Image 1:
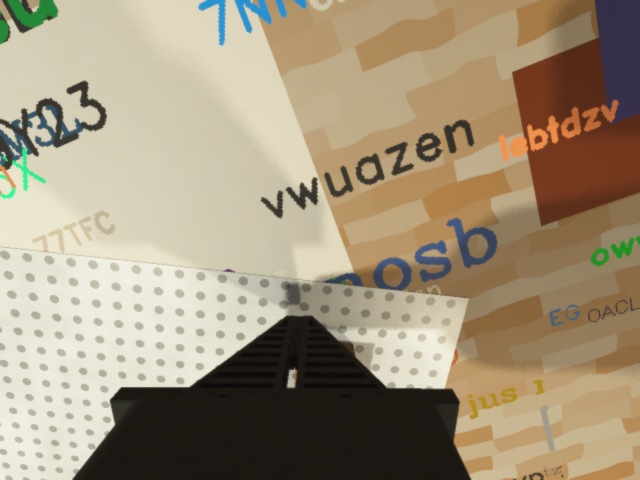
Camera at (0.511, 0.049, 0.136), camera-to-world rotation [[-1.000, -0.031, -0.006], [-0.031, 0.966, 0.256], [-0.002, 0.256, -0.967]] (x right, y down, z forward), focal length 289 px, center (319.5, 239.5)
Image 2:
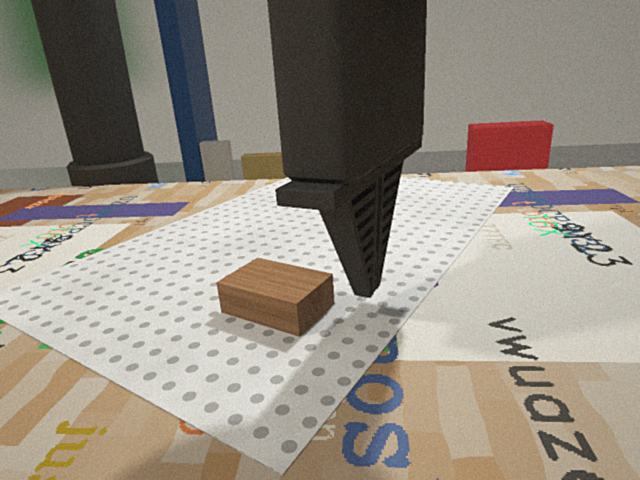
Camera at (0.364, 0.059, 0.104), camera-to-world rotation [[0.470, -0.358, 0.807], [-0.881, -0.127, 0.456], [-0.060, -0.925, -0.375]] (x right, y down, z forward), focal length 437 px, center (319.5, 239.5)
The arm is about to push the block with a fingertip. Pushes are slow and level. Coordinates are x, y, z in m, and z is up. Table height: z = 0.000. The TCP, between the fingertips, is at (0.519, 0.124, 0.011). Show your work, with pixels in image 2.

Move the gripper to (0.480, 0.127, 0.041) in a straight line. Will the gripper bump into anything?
Path of the gripper's tip: (367, 290) to (313, 261)
Height above the table: 0.011 m to 0.041 m
Nothing is in the way.
Answer: No.
